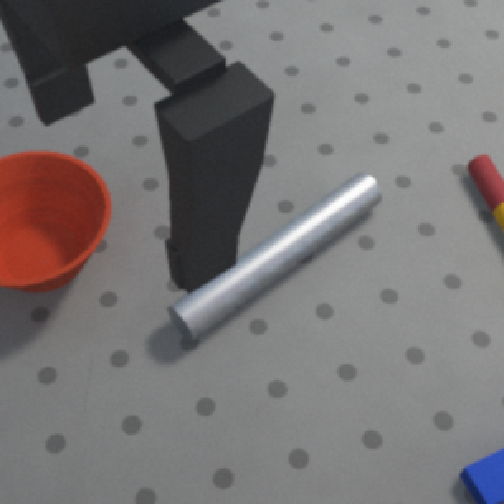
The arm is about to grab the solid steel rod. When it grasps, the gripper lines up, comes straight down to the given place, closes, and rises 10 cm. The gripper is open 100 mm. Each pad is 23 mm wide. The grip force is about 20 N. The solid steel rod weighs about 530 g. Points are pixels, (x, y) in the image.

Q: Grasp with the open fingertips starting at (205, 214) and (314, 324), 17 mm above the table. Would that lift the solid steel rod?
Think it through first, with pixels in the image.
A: Way in: clear.
The fingers overlap it by 7 mm from their tips.
They meet a corner or a slope.
That's too steep for friction to hold.
Answer: No.
